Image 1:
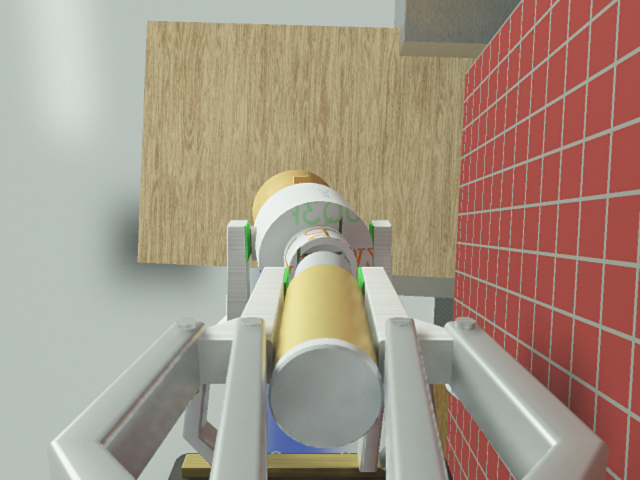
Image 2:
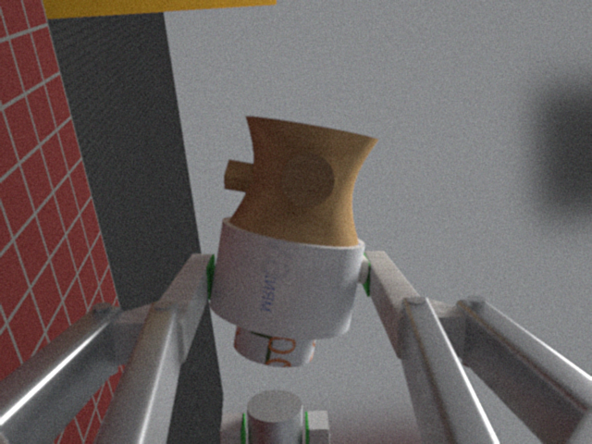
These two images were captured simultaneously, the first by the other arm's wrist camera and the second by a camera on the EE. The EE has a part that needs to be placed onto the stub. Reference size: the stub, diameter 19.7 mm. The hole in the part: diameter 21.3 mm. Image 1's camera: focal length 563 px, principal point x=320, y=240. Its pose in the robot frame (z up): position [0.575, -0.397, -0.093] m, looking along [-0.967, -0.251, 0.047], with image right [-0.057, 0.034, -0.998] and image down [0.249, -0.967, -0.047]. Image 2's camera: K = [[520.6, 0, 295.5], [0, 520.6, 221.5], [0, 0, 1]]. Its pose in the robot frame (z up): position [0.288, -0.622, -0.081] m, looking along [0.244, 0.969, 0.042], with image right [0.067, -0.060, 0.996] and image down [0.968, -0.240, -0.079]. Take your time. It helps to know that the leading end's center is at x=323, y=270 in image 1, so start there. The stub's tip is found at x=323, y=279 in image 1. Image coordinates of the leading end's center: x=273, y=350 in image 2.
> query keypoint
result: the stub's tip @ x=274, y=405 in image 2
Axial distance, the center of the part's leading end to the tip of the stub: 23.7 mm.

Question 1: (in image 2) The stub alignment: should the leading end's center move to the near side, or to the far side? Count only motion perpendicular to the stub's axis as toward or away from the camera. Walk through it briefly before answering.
Image 2: leading end at x=273, y=350, stub at x=274, y=405
Image 1: leading end at x=323, y=270, stub at x=323, y=279
Let g be the gap along the axis, d the offset away from image 2's camera, and s the offset to the right in image 2
s ≈ -0.1 mm
In image 2 it looks 17.4 mm out along the axis: 0.84 g + 0.55 d = 17.4
In image 1 it looks 3.4 mm out along the axis: 0.32 g + 0.95 d + 0.05 s = 3.4
Solving: g = 23.6 mm, d = -4.4 mm
So: far side

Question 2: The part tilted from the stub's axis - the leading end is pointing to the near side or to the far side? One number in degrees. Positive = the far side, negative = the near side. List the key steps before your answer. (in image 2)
If it were straight, the part would be seen about 62° from end-on
It's seen about 68° from end-on
Its tail end leans 68 - 62 = 6° to the far side, so its leading end points to the near side
So: -6

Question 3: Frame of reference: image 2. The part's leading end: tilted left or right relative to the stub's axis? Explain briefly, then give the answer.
Leading end at x=273, y=350
50 mm back along its center line: x=298, y=204
If it were straight, that would be at x=269, y=205
The difference has a component of 29.1 px right
At about 3.13 px/mm, that's 29.1 / 3.13 = 9.3 mm
Its tail end leans asin(9.3 / 50) = 11° that way, so its leading end points left
So: left

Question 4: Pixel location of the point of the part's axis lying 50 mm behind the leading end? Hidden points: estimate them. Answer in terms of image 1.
x=302, y=227

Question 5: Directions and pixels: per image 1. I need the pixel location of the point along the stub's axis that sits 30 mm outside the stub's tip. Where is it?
x=323, y=254

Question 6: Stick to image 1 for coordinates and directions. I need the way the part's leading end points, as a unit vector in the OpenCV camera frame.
[0.18, 0.34, -0.92]

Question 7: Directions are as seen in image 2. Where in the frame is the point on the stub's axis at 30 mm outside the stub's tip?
x=272, y=327

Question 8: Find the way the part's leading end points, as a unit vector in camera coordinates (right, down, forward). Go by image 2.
[-0.17, 0.98, 0.13]

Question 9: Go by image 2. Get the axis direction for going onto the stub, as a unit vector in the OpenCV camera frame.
[0.01, 0.97, 0.24]

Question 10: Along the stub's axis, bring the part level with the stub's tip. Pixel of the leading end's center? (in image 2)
x=274, y=412

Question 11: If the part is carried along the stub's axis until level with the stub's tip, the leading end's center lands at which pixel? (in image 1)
x=323, y=291

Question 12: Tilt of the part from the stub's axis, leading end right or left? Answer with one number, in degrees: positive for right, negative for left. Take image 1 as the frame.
+10

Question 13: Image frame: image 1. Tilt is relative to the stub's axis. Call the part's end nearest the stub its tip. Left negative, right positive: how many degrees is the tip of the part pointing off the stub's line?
10°

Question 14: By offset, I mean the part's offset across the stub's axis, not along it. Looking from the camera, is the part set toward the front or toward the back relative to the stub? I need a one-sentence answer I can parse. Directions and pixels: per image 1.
It is set toward the back.

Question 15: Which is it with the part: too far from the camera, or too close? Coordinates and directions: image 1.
Too far from the camera, 4.3 mm.
